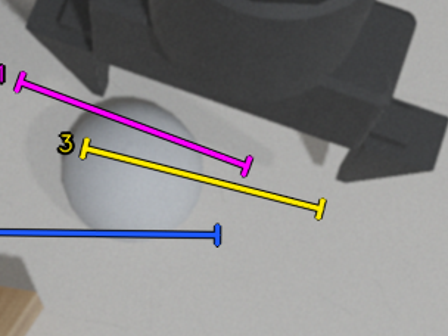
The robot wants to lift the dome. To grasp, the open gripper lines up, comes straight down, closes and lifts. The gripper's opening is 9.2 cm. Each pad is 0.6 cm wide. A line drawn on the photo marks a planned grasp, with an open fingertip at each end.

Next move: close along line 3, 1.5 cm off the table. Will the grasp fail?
Yes.
